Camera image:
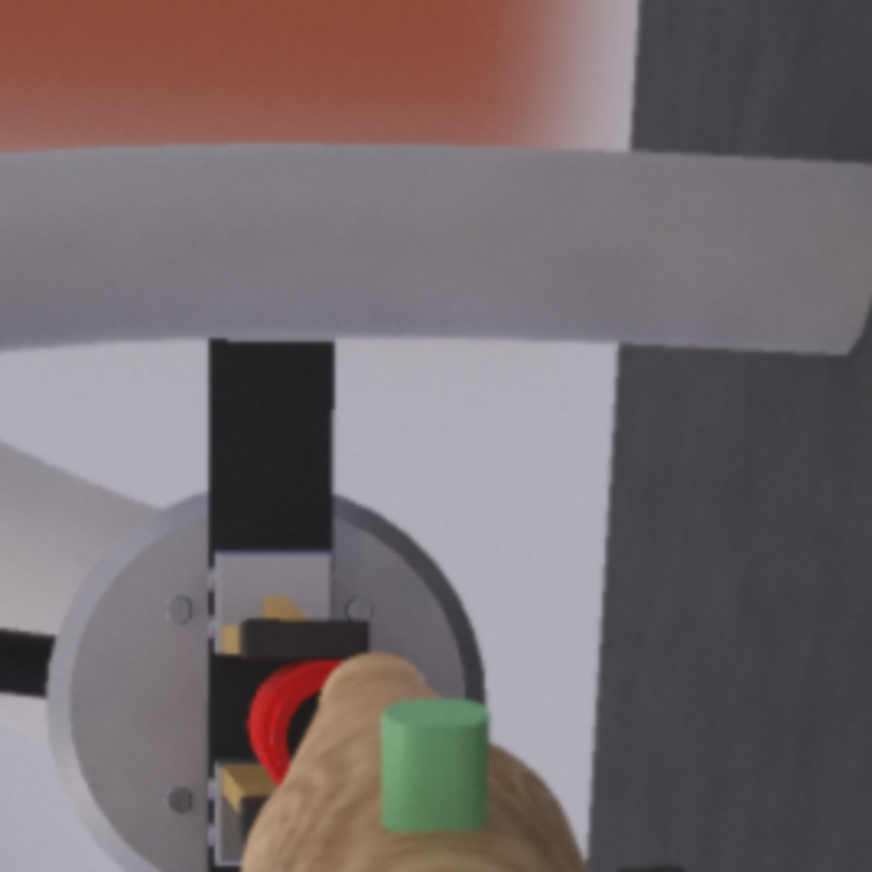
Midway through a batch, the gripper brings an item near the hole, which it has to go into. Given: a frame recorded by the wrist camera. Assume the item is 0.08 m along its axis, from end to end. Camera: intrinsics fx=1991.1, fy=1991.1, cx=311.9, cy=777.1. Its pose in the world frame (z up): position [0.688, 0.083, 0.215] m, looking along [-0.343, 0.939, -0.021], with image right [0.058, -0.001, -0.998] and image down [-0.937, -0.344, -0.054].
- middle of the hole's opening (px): (337, 738)
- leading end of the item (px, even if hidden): (375, 702)
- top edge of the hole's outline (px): (337, 687)
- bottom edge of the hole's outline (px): (337, 790)
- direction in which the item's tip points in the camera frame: [-0.04, -0.39, 0.92]
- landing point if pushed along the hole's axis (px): (350, 695)
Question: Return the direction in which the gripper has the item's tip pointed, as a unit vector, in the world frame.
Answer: [0.05, 1.00, 0.04]
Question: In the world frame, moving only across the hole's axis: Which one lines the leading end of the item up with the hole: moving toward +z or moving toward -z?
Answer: +z
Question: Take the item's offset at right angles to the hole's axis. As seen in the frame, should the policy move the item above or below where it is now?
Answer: Below
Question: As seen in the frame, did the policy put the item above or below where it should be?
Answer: Above
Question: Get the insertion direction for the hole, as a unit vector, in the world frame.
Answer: [-0.28, 0.96, 0.05]
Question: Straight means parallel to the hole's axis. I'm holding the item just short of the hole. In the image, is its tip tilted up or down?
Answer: Up
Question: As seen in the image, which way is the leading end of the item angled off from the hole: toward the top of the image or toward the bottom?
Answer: top
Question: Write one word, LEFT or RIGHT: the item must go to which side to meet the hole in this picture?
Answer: LEFT
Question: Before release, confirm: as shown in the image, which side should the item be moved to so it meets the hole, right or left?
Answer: Left
